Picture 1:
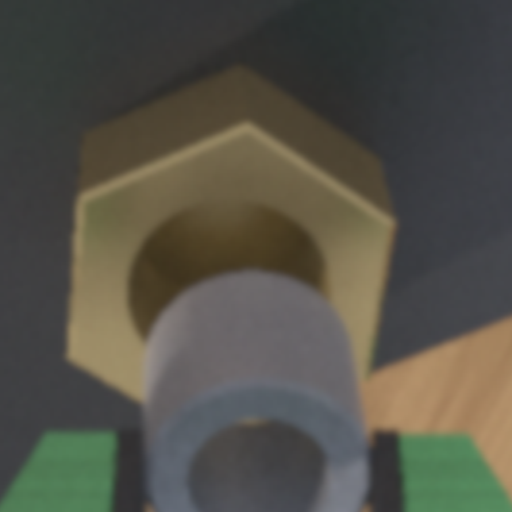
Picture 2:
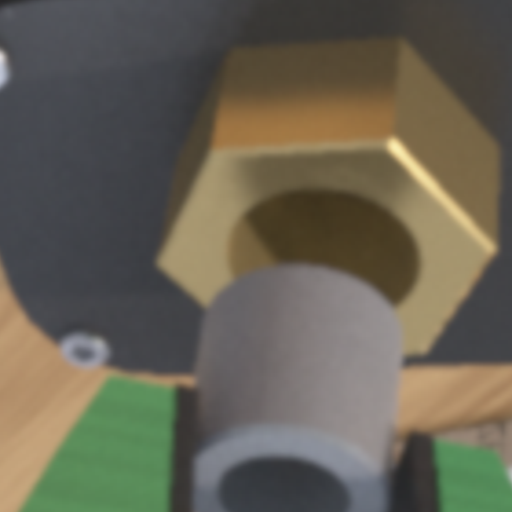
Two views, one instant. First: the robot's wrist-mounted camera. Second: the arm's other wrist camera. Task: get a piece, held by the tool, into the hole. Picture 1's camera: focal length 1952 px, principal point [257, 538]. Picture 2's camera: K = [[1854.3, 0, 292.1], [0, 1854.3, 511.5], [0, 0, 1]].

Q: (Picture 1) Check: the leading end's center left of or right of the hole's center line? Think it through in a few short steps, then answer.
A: Leading end at [249, 366], hole at [228, 293]
Gap along the axis ≈ 9.5 mm
Pushed straight in, it lands at [244, 306]
Its miss has a component of 14.0 px right
Scale that way ≈ 12.81 px/mm
Offset = 14.0 / 12.81 = 1.1 mm
=> Right

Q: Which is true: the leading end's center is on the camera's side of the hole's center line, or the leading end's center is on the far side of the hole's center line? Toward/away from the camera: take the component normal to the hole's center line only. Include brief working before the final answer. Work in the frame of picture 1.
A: Picture 1: leading end at [249, 366], hole at [228, 293]
Picture 2: leading end at [302, 335], hole at [323, 260]
Let g be the gap along the axis, d the offset away from picture 1's camera, and s the offset to the right in picture 1
s ≈ 1.1 mm
In picture 1 it looks 5.5 mm out along the axis: 0.46 g + 0.89 d - 0.01 s = 5.5
In picture 2 it looks 5.9 mm out along the axis: 0.72 g - 0.69 d - 0.08 s = 5.9
Solving: g = 9.5 mm, d = 1.3 mm
=> Far side
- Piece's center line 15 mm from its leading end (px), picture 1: [259, 475]
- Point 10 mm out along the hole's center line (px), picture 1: [233, 356]
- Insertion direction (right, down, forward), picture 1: [-0.05, -0.57, 0.82]
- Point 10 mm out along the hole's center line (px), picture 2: [313, 352]
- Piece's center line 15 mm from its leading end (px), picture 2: [284, 488]
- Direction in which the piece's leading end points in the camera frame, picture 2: [0.09, -0.80, 0.59]
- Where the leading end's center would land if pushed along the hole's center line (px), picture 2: [313, 247]

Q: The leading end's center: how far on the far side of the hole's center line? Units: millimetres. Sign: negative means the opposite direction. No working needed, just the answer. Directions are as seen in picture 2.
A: -1.3

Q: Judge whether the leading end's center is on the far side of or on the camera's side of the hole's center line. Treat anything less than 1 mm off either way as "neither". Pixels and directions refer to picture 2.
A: Camera's side
